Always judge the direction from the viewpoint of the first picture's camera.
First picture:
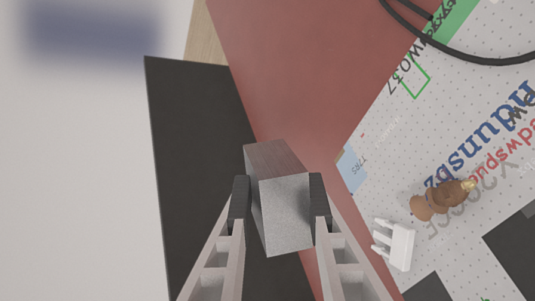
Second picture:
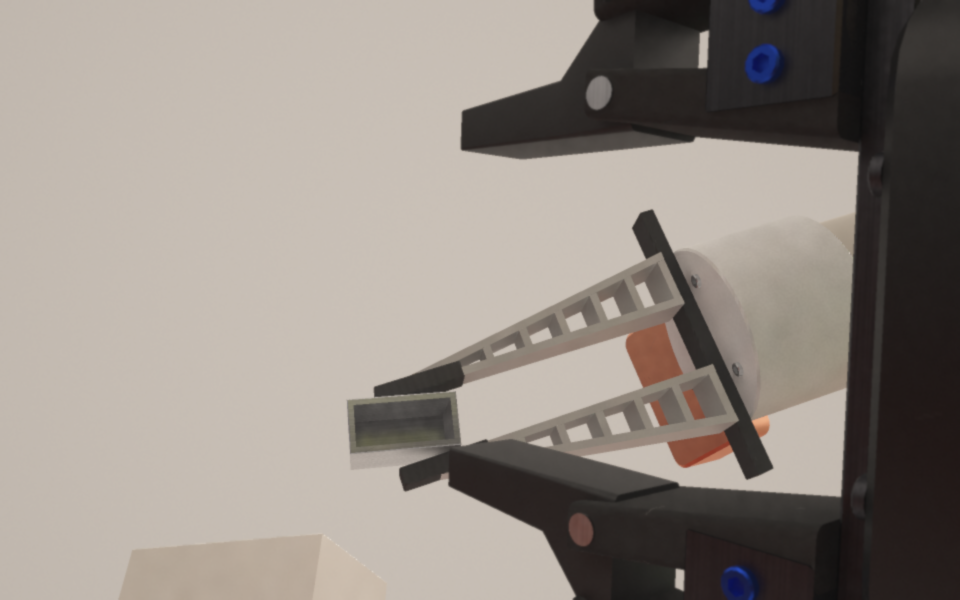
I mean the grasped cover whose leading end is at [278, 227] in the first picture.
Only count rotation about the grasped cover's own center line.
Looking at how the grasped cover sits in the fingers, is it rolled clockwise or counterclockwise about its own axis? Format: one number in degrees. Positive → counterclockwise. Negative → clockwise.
13
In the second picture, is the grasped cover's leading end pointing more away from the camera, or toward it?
toward
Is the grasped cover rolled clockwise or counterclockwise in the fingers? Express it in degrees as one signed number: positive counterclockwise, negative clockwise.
13
